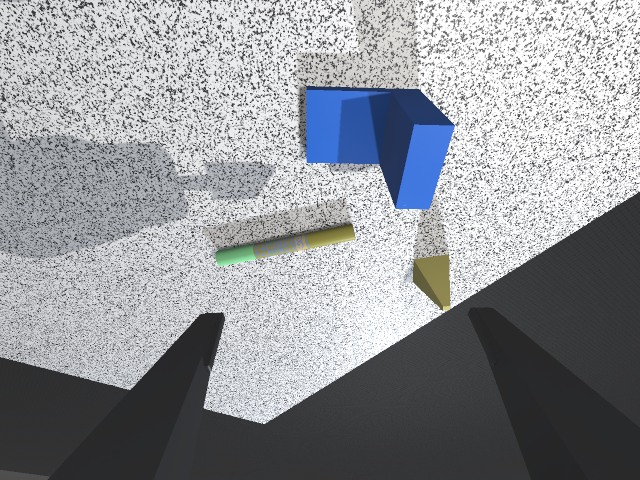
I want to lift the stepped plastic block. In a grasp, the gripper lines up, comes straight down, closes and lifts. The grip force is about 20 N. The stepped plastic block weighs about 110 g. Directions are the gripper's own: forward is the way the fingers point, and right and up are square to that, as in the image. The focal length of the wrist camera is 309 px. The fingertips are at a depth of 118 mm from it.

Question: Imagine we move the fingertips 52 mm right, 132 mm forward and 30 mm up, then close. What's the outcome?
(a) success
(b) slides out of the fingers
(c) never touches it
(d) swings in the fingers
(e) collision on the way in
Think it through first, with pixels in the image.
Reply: Open fingertips: (341, 117) and (483, 114)
Their height above the table: 36 mm
Way in: clear.
The fingers overlap it by 38 mm from their tips.
Width at the pads: 21 mm
Once gripped, the pads press on it head-on.
Weight: about 110 g
Center of mass: (390, 140), 22 mm horizontally from the middle of where it's gripped
The pads can hold that.
Answer: a

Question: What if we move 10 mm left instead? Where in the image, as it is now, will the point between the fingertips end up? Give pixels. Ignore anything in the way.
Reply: (320, 313)

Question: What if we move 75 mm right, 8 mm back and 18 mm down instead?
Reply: (535, 353)

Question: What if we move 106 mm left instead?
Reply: (67, 318)

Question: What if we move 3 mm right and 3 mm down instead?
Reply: (354, 317)

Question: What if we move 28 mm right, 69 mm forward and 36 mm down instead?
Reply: (380, 256)

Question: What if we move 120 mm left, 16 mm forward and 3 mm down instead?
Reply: (61, 292)

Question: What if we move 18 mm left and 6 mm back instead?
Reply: (298, 327)

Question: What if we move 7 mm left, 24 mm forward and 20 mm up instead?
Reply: (327, 232)
